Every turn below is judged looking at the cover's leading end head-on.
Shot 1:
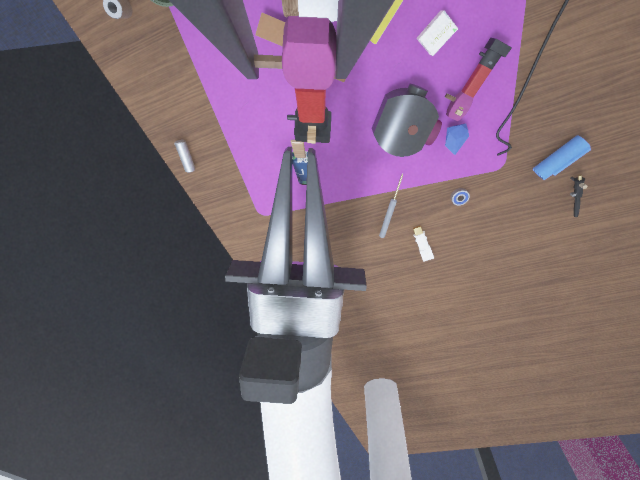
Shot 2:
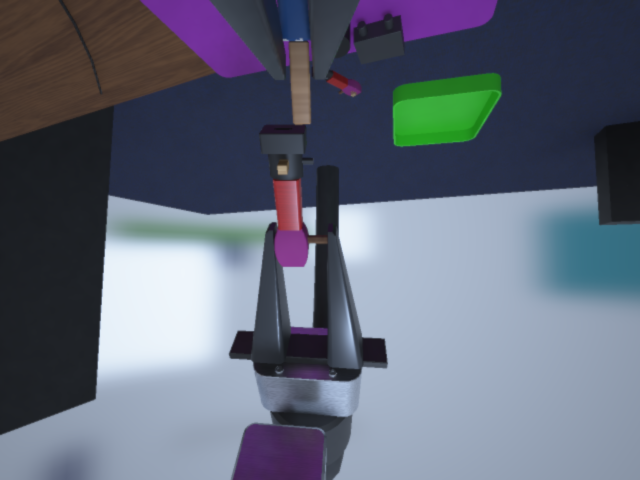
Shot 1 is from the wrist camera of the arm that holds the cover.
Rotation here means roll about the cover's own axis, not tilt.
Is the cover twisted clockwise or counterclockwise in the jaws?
Counterclockwise
